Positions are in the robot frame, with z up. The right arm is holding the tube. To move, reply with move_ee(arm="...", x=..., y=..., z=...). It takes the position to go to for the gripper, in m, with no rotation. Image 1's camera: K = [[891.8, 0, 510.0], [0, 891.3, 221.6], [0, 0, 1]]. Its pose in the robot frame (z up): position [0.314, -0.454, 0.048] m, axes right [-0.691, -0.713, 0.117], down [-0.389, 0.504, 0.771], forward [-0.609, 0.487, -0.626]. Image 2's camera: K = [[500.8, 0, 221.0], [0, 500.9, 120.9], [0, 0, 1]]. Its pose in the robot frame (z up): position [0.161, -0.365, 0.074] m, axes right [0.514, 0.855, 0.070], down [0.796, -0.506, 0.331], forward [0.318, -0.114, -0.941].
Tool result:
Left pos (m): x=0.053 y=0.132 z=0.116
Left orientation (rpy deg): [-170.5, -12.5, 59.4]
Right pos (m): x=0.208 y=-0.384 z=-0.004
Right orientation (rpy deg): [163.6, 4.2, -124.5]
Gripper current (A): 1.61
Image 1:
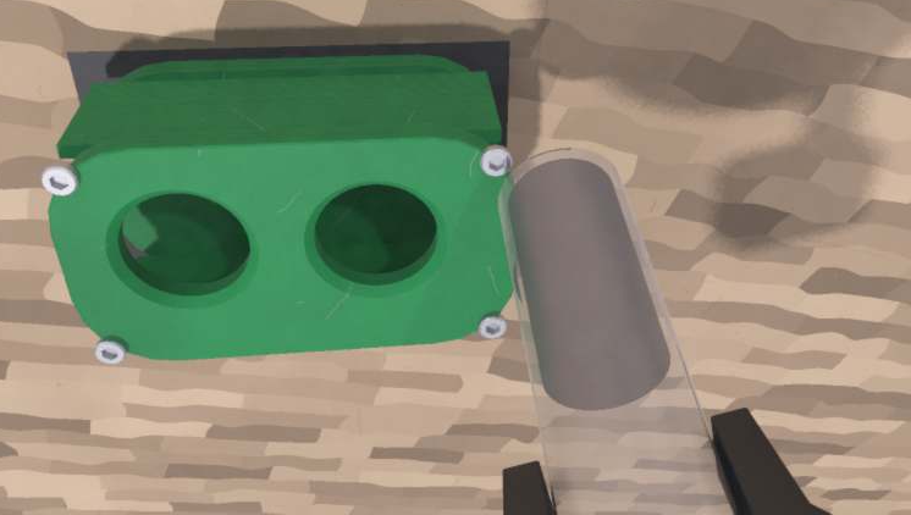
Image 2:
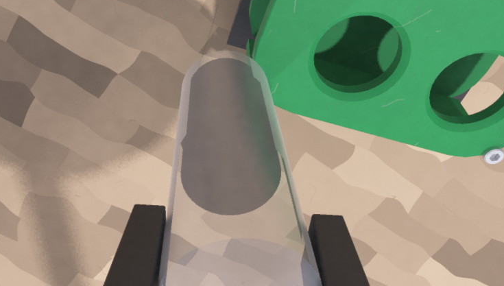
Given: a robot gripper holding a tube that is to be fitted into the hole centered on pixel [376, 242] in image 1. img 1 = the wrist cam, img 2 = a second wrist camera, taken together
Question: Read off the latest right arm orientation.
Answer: [163.6, 4.2, -124.5]
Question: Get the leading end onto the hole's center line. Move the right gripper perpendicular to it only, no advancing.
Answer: move_ee(arm="right", x=0.225, y=-0.347, z=0.001)
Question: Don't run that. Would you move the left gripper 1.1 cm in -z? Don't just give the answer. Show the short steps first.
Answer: Now at x=0.053 y=0.132 z=0.116
Move by x=0.000 y=0.000 z=-0.011
x: 0.053 + 0.000 = 0.053
y: 0.132 + 0.000 = 0.132
z: 0.116 - 0.011 = 0.105
So: move_ee(arm="left", x=0.053, y=0.132, z=0.105)
